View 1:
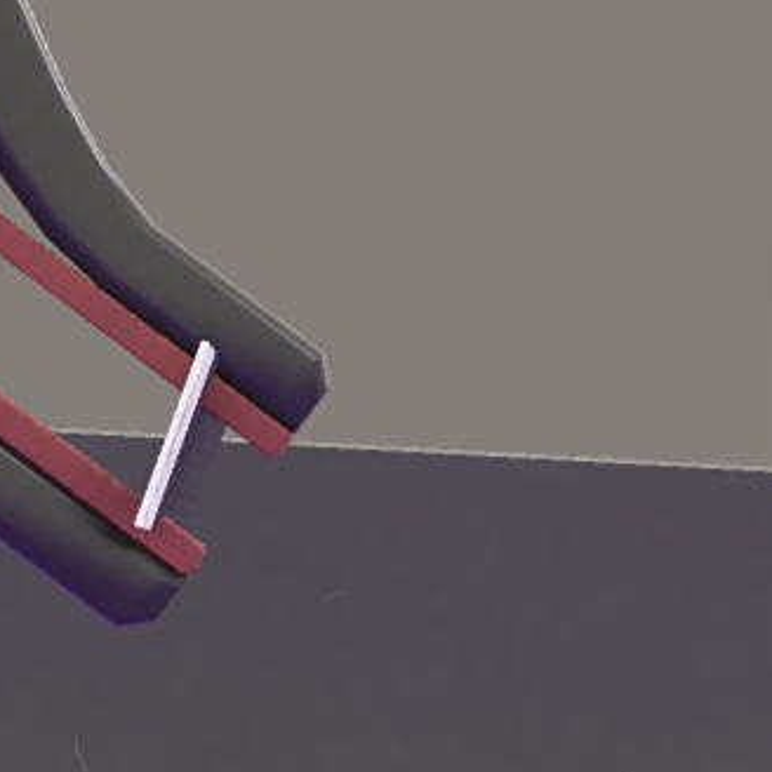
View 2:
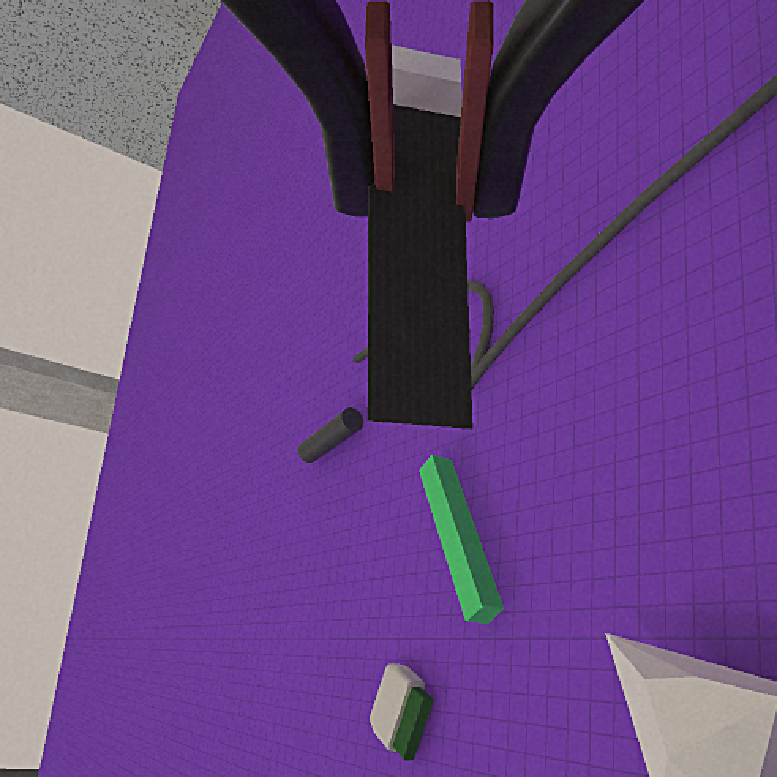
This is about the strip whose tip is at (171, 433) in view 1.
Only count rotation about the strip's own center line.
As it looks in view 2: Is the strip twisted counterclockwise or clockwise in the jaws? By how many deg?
Clockwise, 16.8°
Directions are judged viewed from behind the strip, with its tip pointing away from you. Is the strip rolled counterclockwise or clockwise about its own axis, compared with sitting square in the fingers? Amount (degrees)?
Clockwise, 16.8°
